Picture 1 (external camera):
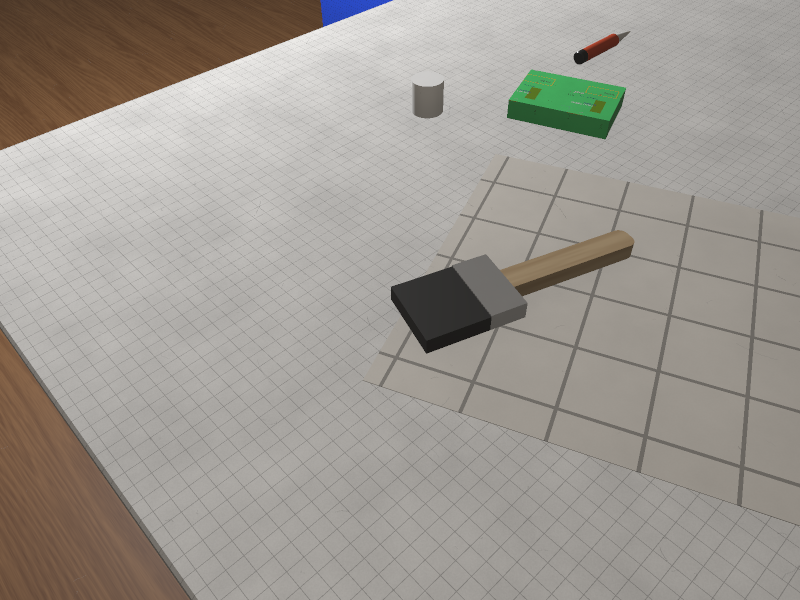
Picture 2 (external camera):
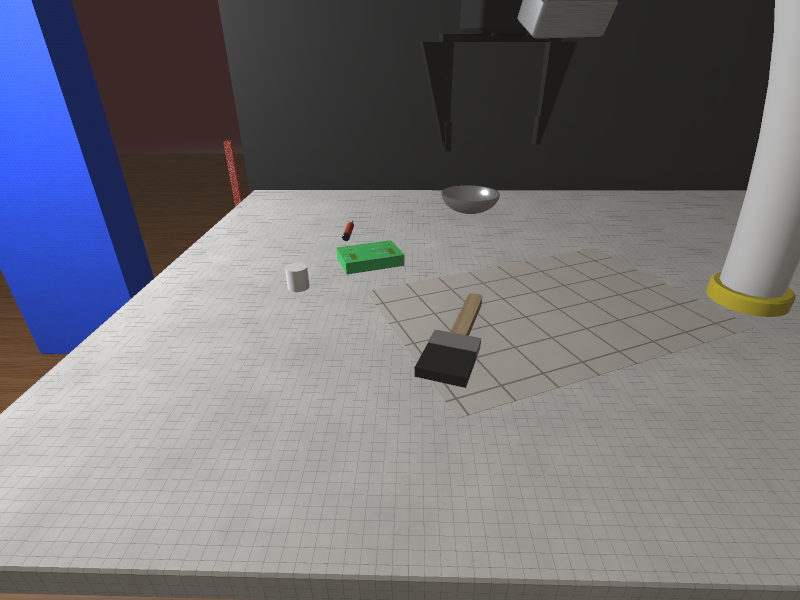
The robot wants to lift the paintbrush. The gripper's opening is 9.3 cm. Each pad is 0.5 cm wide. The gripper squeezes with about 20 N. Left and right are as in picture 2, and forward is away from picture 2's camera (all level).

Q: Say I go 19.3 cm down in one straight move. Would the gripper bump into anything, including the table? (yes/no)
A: no
